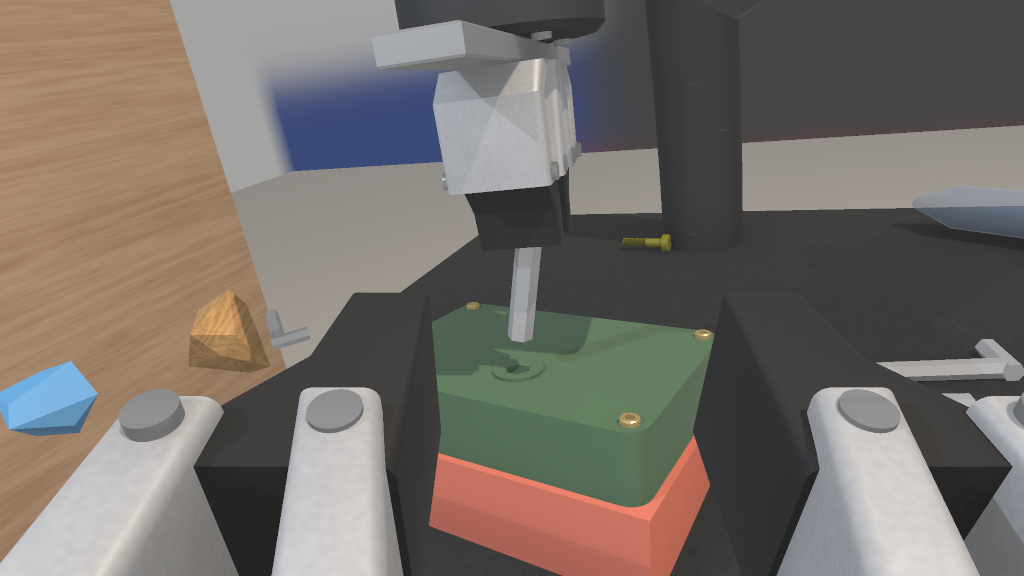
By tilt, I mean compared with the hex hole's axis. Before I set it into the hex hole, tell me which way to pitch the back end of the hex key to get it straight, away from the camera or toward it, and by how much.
Away from the camera by 4°

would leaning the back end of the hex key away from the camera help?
yes

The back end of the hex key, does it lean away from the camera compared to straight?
No

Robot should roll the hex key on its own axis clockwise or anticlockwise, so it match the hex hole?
clockwise

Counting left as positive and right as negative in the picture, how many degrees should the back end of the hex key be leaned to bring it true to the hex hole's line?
9°

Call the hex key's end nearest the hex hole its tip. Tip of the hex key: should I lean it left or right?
Right.

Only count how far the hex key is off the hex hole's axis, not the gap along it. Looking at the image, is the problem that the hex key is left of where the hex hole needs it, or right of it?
It's right of it.

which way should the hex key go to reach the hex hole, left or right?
left

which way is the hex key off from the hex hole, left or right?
right

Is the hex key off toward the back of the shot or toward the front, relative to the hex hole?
Toward the front
